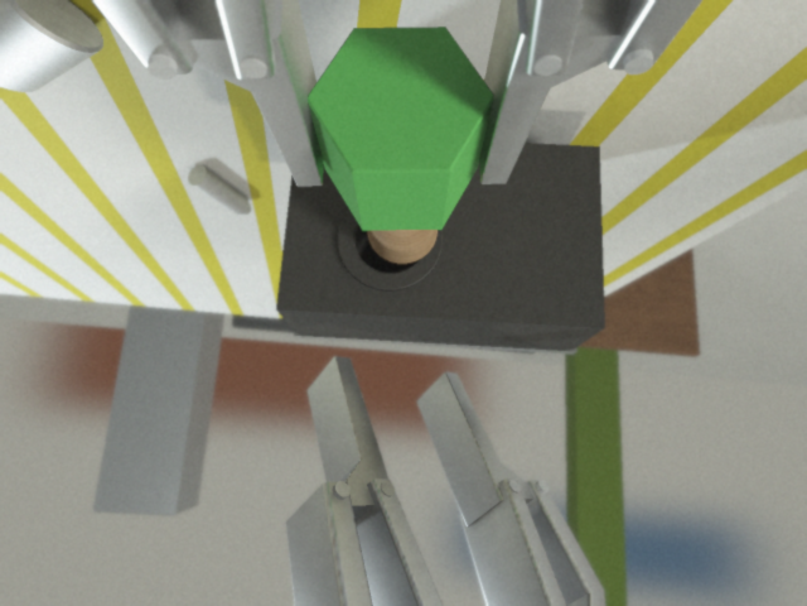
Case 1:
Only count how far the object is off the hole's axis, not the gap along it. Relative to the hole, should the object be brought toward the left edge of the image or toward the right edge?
It should be brought toward the left edge.

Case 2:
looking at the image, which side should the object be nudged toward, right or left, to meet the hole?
left

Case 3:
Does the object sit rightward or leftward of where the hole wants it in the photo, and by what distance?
Rightward, 4.3 mm

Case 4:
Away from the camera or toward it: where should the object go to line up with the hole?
Toward it

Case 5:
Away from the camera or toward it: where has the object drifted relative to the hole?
Away from it

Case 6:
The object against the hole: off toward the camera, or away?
away
